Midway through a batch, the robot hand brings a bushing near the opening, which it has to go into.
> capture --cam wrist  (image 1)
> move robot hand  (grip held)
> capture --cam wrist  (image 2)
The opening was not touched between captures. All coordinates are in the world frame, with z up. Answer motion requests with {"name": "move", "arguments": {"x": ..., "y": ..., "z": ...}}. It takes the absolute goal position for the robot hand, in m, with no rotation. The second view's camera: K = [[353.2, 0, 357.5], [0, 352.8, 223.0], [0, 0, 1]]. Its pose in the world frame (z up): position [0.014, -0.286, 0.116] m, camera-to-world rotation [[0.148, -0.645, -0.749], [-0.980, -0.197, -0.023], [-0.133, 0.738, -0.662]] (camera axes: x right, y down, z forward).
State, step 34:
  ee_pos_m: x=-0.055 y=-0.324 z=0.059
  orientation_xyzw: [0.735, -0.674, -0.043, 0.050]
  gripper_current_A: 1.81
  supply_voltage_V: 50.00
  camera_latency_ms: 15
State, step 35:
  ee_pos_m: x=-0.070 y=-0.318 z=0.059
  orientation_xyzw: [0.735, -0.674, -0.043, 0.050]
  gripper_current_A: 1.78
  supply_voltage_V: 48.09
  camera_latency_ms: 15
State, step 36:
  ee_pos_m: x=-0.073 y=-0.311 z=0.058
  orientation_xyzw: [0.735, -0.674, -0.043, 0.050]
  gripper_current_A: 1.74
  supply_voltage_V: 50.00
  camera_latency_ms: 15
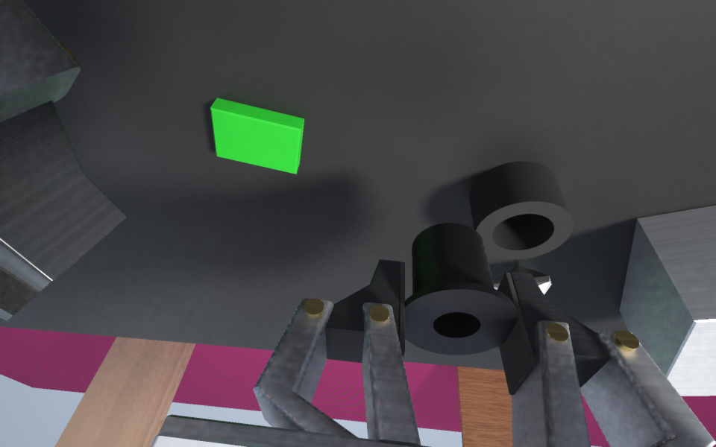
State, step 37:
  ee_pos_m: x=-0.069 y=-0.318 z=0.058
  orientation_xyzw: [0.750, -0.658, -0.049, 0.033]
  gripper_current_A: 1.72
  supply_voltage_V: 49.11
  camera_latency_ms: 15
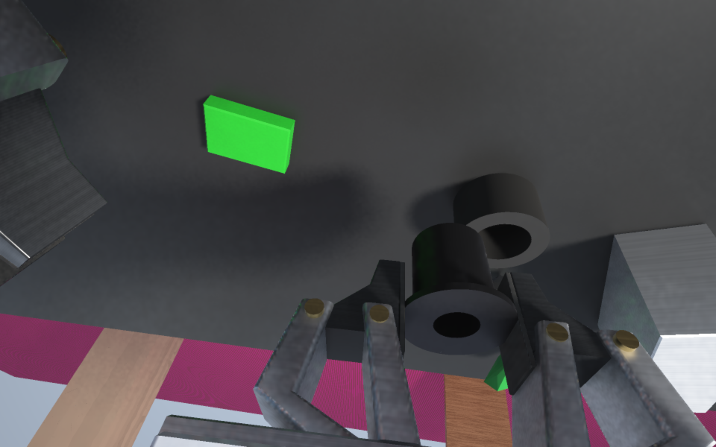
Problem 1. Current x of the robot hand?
-0.069
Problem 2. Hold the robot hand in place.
{"name": "move", "arguments": {"x": -0.069, "y": -0.318, "z": 0.058}}
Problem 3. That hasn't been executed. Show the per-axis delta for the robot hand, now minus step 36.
x=0.004 y=-0.007 z=0.000
